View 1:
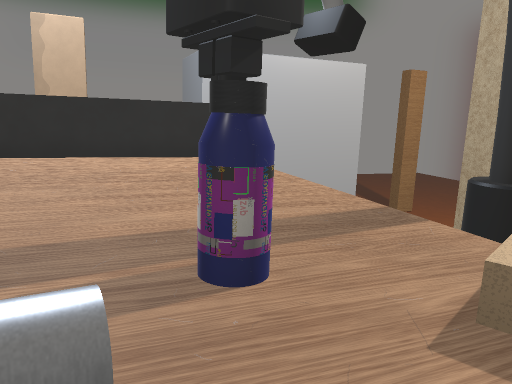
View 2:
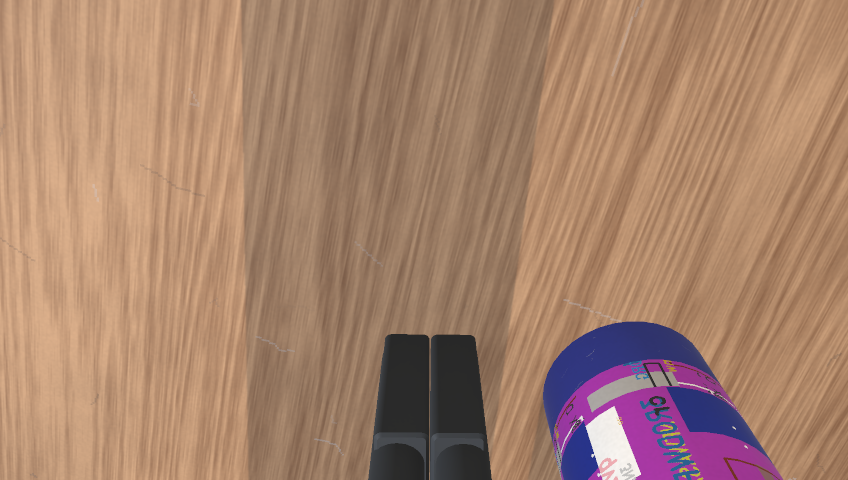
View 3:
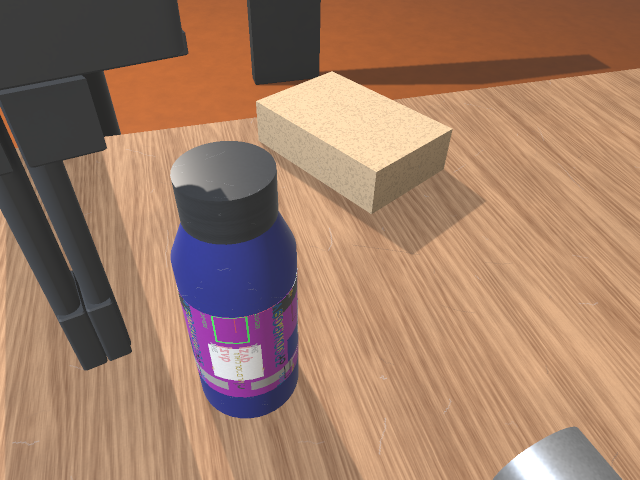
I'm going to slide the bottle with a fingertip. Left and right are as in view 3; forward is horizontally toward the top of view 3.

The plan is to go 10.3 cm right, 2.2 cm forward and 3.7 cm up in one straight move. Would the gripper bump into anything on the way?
Yes
